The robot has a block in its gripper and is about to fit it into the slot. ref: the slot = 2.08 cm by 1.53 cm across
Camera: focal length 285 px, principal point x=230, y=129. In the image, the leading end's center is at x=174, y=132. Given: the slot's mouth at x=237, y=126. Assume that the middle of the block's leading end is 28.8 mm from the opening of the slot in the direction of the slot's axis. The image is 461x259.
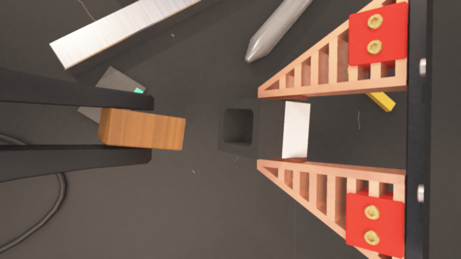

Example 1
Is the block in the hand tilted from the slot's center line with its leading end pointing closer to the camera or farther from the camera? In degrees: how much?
0°
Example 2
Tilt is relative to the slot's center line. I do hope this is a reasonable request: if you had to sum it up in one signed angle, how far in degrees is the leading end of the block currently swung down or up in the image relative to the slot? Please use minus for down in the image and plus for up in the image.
-5°
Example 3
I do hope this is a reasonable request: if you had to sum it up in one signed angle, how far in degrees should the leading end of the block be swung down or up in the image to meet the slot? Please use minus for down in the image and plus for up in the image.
+5°
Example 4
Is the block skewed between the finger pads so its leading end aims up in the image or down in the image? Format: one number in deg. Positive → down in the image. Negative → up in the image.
5
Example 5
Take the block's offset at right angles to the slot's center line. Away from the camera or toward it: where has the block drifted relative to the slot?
Toward it
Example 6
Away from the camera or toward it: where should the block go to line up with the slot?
Away from it
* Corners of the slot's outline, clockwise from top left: x=224, y=108, x=254, y=108, x=251, y=148, x=222, y=142
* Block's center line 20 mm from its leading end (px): x=115, y=126
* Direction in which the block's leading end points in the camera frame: [0.82, 0.11, 0.57]
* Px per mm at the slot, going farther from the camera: 1.4
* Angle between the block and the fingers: 5°
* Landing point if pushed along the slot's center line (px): x=239, y=133
